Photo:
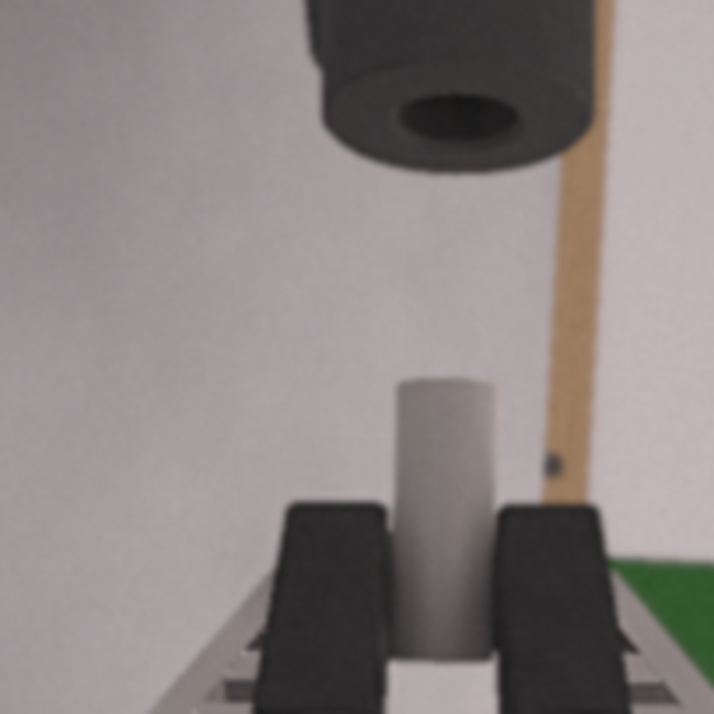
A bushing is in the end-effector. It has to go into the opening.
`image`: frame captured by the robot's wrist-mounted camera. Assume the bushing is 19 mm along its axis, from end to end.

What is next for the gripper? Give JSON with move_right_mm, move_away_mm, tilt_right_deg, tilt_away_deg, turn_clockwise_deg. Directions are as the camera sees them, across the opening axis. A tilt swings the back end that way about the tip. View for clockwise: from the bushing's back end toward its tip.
{"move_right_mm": 0.5, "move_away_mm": 3.3, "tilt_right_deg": 1, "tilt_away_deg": -3, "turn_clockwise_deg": 0}
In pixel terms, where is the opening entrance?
[457, 124]
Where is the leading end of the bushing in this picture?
[447, 386]
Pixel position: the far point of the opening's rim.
[456, 149]
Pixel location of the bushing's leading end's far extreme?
[447, 395]
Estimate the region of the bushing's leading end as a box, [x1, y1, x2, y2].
[396, 377, 498, 395]
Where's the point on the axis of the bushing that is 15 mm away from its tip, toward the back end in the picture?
[441, 609]
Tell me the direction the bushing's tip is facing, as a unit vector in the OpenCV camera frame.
[0.02, -1.00, 0.07]
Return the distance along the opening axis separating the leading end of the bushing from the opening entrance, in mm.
20.1 mm
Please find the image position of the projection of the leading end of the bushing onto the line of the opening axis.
[453, 397]
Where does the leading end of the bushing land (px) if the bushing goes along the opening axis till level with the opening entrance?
[450, 104]
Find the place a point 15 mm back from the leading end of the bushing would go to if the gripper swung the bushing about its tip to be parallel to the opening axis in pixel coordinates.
[444, 608]
